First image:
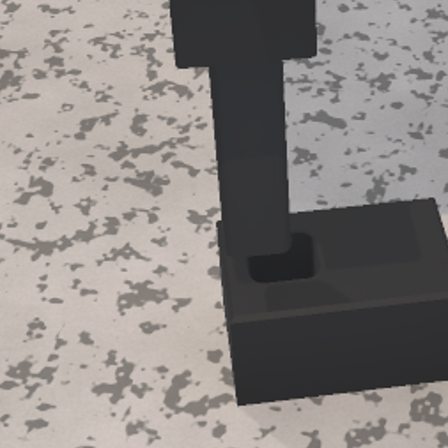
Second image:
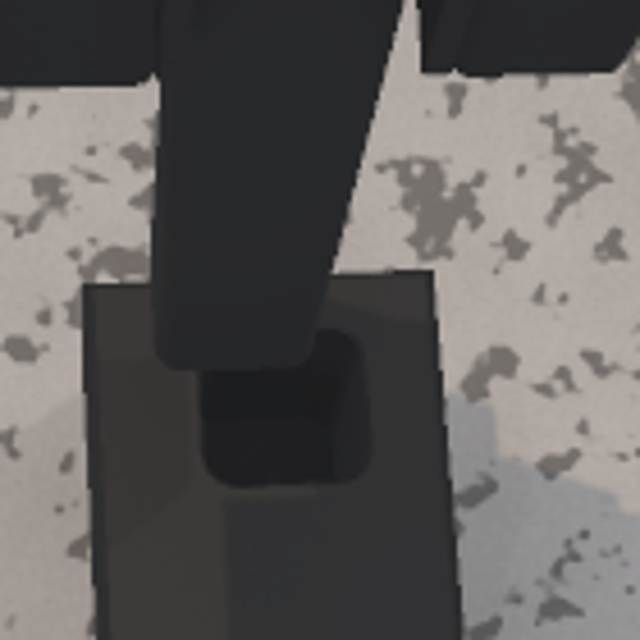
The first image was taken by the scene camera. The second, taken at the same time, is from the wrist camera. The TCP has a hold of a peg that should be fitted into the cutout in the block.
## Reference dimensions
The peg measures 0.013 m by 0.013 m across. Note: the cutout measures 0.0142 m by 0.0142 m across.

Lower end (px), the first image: (256, 233)
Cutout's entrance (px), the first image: (282, 256)
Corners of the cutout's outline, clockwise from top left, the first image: (244, 237), (311, 229), (320, 275), (251, 283)
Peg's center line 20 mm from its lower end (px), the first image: (251, 155)
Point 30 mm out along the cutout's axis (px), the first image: (276, 142)
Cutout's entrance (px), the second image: (283, 404)
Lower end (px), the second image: (231, 295)
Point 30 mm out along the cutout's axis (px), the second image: (320, 256)
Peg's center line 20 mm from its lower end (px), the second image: (249, 181)
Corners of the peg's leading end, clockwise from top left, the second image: (148, 223), (306, 219), (314, 367), (154, 371)
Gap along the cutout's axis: 11.5 mm
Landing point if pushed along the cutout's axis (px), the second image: (222, 349)
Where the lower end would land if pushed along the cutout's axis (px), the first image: (258, 275)
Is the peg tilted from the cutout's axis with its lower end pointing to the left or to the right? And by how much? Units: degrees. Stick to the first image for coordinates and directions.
0 deg
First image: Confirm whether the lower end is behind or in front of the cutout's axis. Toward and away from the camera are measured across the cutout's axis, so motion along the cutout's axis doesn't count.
In front
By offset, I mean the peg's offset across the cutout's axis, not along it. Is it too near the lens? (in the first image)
Yes
